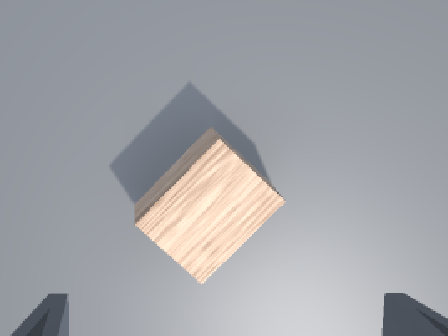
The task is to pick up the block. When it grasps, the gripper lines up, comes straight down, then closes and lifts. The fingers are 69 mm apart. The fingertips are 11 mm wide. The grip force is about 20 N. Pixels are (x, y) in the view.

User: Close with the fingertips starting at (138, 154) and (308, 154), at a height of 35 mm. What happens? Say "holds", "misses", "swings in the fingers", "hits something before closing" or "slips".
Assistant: misses
